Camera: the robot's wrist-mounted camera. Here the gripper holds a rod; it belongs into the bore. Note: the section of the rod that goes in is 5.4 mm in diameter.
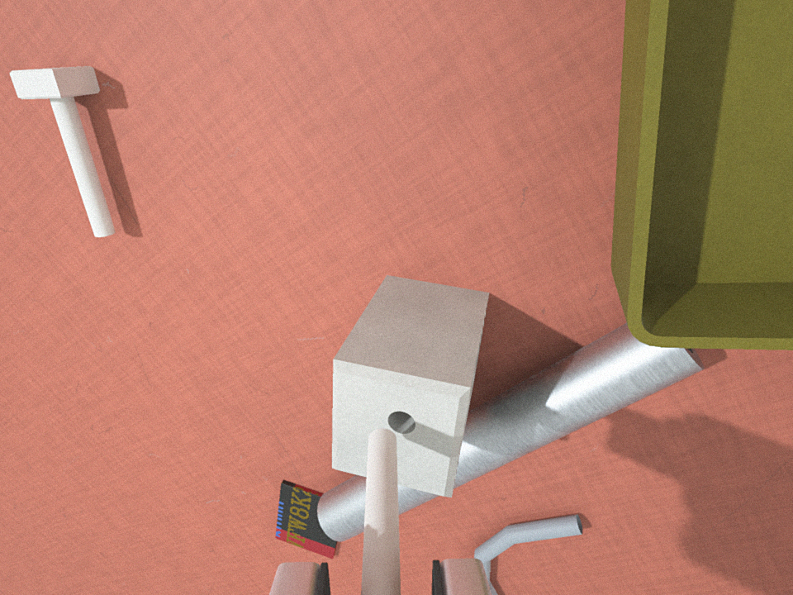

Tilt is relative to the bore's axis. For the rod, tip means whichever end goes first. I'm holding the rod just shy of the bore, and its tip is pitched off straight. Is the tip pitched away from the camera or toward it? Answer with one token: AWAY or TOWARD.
AWAY

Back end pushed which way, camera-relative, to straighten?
Away from the camera.

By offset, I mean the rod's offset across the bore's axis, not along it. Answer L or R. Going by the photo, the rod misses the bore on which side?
L

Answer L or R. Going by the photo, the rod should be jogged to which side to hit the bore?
R

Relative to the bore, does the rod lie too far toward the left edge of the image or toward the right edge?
It lies too far toward the left edge.

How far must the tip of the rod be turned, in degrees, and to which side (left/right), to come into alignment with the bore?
14 degrees, right
